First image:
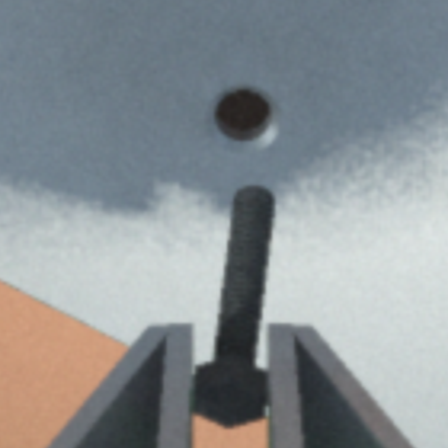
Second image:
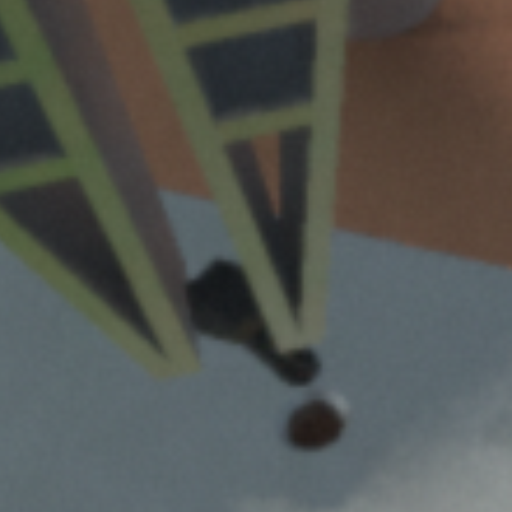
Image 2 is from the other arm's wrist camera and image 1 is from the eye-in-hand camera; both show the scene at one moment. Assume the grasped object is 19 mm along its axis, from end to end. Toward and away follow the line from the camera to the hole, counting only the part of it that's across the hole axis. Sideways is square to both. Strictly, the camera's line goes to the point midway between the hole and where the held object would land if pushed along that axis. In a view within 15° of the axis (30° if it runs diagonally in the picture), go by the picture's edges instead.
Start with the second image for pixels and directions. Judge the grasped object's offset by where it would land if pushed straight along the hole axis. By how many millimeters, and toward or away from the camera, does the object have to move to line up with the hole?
1.8 mm away from the camera.
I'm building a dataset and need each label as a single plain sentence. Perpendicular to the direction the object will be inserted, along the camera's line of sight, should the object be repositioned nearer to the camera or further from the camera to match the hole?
It should be repositioned further from the camera.
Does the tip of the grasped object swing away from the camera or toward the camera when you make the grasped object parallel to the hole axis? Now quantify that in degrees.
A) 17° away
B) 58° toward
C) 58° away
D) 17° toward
D
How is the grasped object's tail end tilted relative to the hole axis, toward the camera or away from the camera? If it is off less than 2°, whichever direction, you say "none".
Toward
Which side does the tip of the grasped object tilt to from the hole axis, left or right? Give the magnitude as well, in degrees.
Right, 8°
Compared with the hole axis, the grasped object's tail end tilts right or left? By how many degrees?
Left, 8°
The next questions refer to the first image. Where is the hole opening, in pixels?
(243,119)
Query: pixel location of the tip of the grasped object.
(254,199)
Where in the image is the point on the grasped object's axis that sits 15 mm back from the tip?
(233,364)
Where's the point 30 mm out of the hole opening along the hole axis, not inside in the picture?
(245,333)
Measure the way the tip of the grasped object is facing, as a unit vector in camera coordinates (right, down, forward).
[0.10, -0.79, 0.61]
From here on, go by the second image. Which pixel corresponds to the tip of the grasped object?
(299,367)
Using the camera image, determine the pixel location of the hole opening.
(313,420)
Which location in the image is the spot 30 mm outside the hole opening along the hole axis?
(211,169)
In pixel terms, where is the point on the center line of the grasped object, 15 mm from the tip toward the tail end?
(239,311)
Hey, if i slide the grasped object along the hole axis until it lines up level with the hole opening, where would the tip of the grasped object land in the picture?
(327,436)
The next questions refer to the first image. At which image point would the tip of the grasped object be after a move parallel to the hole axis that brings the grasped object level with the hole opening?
(253,140)
